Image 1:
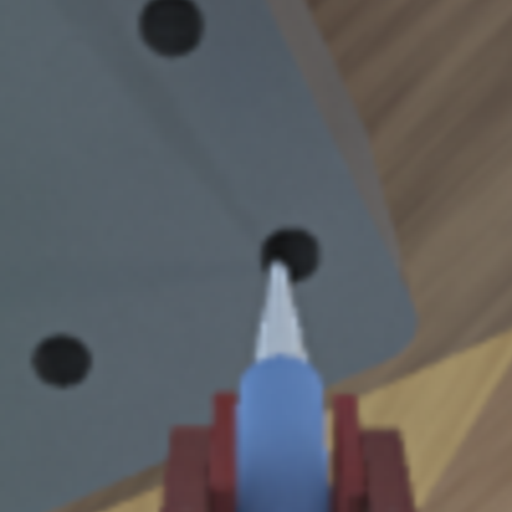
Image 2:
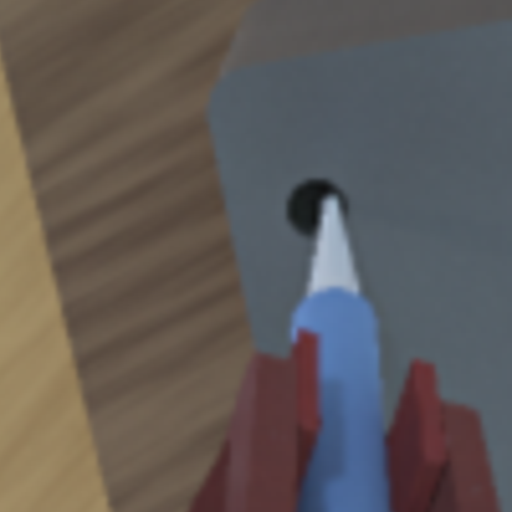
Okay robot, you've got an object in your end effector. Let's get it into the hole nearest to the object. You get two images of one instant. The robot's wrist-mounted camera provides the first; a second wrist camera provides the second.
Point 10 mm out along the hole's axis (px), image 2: (315,228)
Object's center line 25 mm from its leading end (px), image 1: (279,338)
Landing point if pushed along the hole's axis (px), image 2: (331,201)
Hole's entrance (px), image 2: (316,209)
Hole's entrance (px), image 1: (290,255)
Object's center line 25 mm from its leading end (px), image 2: (333,272)
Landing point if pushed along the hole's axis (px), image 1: (278,266)
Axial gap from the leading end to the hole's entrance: 0 mm
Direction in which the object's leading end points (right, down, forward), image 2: [-0.02, -0.45, 0.89]

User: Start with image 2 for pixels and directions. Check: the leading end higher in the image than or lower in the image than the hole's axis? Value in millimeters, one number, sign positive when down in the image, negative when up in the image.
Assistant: -1
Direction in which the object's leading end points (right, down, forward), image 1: [-0.02, -0.45, 0.89]
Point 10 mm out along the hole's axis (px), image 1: (295,287)

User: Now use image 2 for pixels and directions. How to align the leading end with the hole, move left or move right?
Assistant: Left

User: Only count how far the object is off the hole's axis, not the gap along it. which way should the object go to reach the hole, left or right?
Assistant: left
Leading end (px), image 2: (331,202)

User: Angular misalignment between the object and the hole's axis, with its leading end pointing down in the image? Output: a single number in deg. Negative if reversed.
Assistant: -5.2

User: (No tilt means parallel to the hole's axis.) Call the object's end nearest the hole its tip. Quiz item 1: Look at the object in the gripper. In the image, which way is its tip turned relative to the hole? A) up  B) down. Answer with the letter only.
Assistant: A
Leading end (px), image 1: (278,267)
